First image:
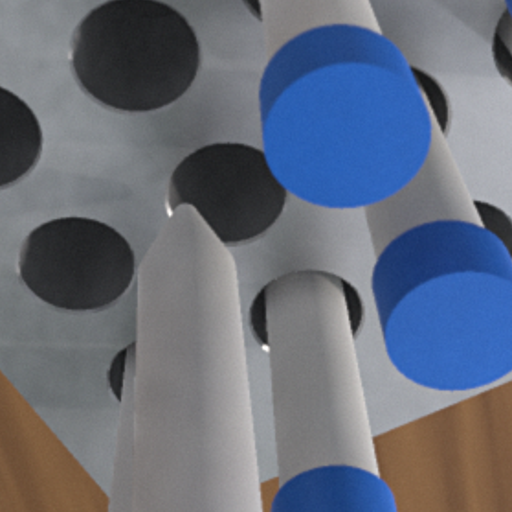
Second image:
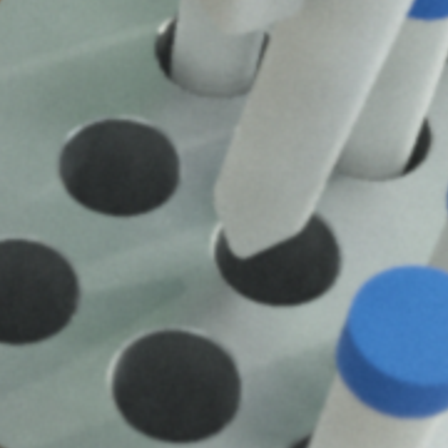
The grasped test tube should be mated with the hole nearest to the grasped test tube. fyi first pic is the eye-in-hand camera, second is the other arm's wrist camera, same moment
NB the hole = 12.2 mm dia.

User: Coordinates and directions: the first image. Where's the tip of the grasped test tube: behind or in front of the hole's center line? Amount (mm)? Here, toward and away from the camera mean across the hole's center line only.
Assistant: 0.3 mm in front

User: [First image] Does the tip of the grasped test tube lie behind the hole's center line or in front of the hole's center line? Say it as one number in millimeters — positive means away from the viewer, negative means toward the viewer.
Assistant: -0.3

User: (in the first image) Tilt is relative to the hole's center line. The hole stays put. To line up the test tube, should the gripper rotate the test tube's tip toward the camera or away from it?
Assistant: Rotate the tip 3.9° away from the camera.

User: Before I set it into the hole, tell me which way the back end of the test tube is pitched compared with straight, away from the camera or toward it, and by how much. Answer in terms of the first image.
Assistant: Away from the camera by 3.9°

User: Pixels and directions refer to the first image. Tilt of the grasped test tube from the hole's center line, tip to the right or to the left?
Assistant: left
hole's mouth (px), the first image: (227, 196)
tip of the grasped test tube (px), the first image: (184, 212)
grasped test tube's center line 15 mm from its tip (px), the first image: (189, 336)
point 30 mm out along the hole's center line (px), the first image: (233, 459)
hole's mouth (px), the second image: (277, 251)
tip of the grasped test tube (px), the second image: (242, 247)
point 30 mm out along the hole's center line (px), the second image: (336, 44)
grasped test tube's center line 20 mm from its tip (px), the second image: (295, 121)
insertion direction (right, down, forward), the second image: [0.04, 0.48, 0.88]
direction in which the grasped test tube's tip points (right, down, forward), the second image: [-0.04, 0.44, 0.90]
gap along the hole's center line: 3.0 mm
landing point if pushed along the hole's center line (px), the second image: (237, 265)
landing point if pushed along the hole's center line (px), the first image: (185, 193)

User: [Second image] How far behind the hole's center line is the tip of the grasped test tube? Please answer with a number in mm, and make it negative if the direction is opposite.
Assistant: -2.6

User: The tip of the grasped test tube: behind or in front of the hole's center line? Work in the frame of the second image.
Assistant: in front
